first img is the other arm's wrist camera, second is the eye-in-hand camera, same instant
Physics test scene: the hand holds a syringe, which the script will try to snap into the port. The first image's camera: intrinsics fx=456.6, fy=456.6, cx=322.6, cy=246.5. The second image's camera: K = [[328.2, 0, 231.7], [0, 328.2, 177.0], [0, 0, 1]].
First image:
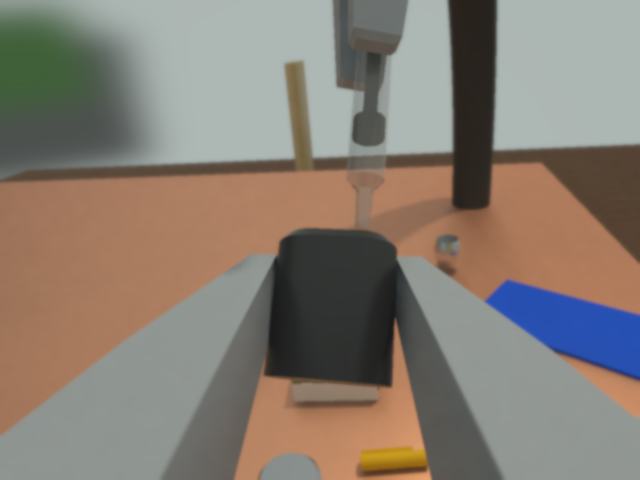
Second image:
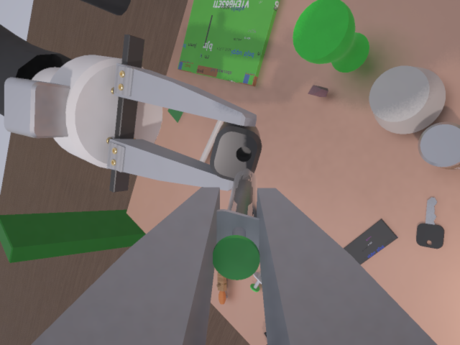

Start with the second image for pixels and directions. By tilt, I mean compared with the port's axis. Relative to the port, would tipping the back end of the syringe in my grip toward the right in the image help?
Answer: Yes
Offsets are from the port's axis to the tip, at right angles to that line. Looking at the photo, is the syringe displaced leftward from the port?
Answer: No
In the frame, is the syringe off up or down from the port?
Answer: down
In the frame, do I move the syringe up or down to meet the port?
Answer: up
